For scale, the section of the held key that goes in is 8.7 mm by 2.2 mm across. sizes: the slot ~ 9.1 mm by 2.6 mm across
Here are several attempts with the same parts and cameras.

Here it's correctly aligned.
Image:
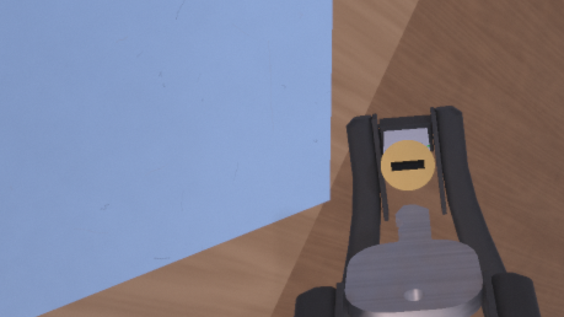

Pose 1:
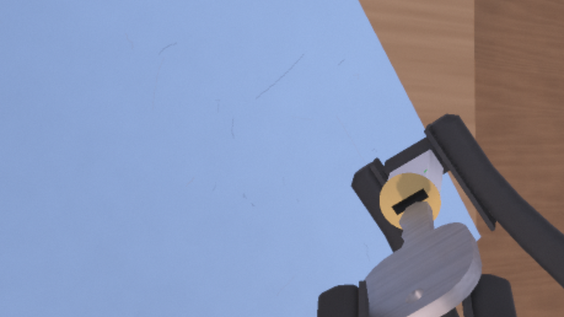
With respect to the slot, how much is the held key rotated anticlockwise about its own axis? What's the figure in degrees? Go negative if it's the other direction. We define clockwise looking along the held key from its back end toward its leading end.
-1
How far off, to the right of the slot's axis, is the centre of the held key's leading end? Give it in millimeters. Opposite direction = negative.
1.1
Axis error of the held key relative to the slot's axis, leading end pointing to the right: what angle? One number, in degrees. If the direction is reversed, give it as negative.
-6

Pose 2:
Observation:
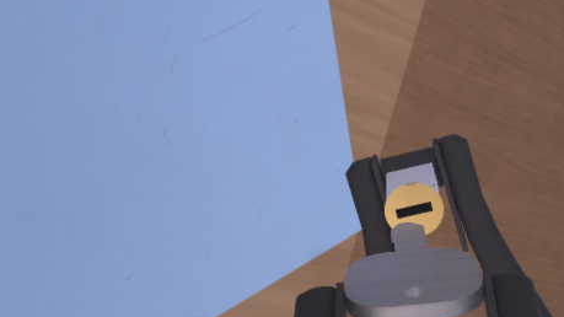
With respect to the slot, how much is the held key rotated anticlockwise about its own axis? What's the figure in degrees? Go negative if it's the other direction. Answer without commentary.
-9
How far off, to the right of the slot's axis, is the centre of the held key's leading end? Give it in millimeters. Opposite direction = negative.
-2.5
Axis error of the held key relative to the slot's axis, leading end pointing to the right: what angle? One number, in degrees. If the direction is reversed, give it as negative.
-2

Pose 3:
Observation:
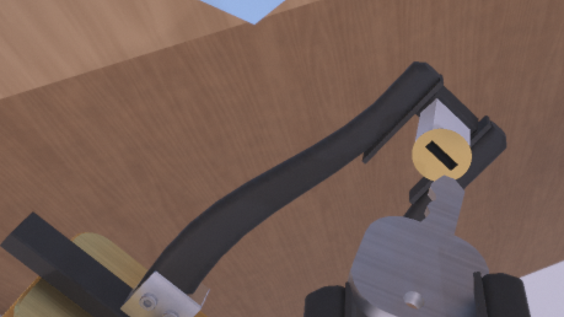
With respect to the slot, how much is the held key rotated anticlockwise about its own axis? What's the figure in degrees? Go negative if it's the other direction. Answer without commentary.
27
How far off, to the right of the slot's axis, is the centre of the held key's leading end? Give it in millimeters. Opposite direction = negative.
2.0
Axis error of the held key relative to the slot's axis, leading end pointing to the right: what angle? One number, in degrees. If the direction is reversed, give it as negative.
7

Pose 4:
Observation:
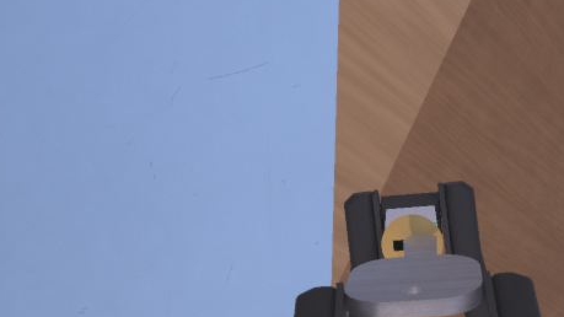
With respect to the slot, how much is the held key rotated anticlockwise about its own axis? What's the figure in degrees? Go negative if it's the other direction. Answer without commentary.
0
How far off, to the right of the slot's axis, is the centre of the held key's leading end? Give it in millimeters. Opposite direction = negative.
1.6
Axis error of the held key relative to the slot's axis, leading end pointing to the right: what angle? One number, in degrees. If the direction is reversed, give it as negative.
3

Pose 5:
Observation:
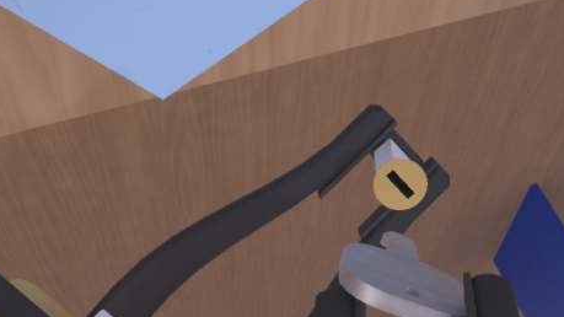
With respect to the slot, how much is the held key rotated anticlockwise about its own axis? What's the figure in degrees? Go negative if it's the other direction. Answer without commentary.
28
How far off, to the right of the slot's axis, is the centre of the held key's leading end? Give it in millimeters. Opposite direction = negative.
-3.4
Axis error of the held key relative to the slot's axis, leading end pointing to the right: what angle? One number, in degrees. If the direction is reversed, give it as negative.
-2

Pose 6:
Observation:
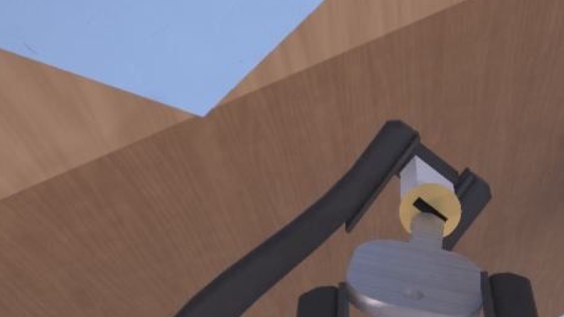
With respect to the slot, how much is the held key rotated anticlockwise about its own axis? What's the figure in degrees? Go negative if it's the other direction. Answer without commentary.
30
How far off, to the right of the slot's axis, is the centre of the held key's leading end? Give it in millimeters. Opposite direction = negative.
-1.0
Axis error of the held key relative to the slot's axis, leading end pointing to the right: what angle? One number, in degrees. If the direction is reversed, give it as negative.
6

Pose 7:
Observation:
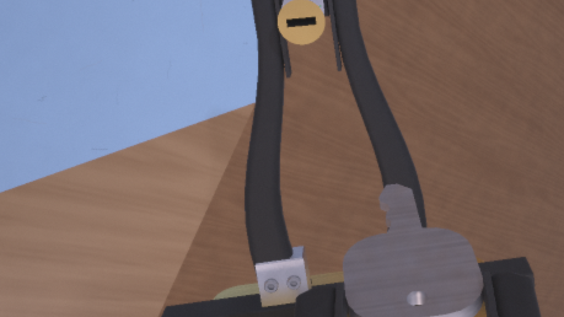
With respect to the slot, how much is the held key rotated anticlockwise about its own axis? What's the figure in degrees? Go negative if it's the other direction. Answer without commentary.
0
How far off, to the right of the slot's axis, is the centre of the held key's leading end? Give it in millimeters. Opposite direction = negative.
24.6
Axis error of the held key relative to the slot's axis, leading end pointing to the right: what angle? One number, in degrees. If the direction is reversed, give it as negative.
-4
